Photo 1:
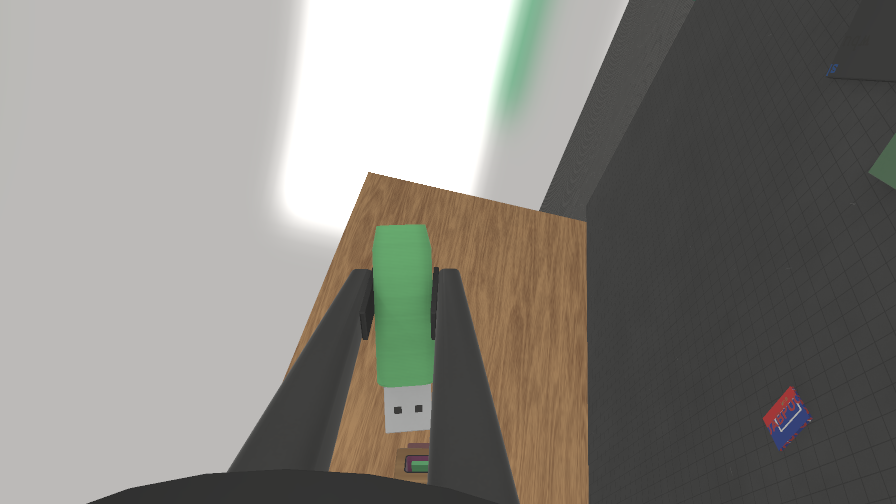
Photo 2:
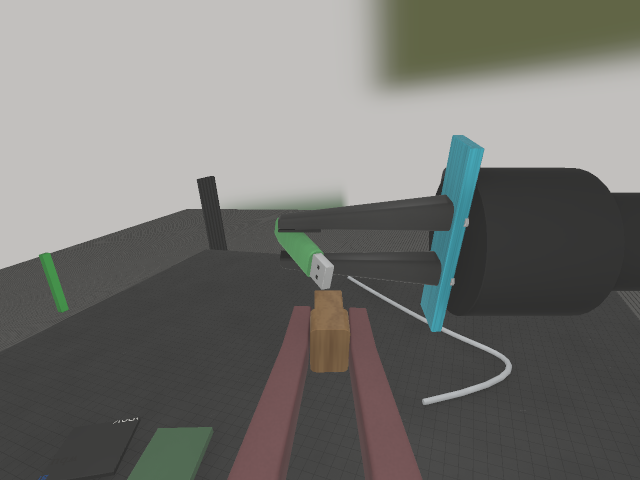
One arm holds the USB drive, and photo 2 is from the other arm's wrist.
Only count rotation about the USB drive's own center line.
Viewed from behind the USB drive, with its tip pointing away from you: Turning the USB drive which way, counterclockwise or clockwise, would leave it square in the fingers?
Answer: clockwise
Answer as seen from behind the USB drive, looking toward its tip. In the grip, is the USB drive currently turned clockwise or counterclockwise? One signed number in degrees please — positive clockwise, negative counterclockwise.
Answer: -9
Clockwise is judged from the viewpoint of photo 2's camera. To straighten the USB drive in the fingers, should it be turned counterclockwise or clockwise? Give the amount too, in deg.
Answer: 9° counterclockwise
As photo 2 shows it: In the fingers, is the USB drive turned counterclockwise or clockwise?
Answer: clockwise
